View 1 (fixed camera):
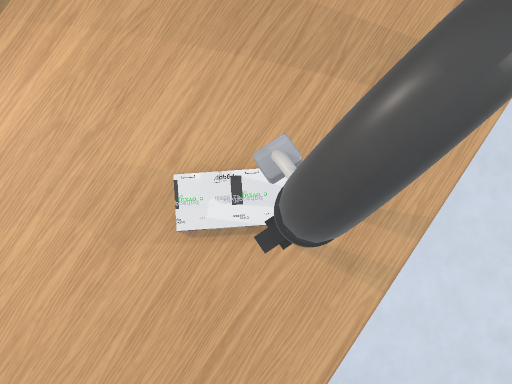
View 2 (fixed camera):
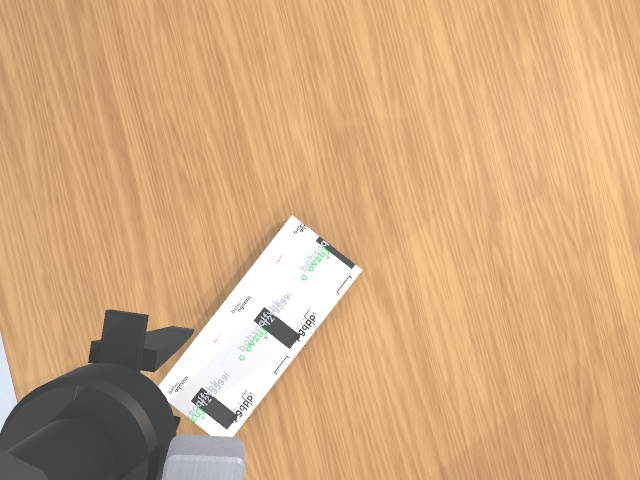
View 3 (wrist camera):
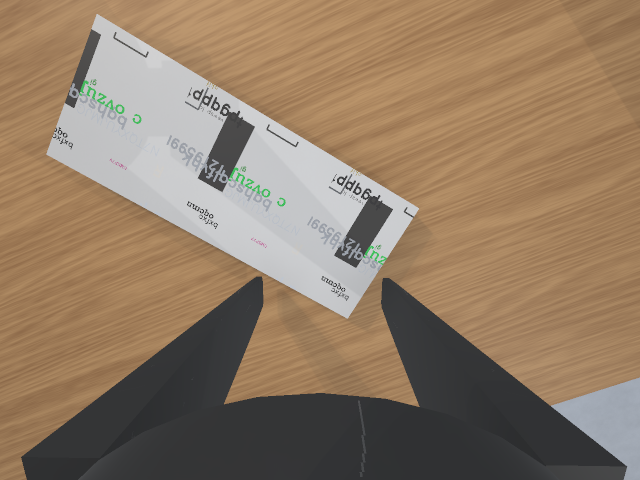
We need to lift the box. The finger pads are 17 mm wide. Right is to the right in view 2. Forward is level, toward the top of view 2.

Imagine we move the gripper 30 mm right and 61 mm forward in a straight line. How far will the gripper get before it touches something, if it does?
About 7 mm
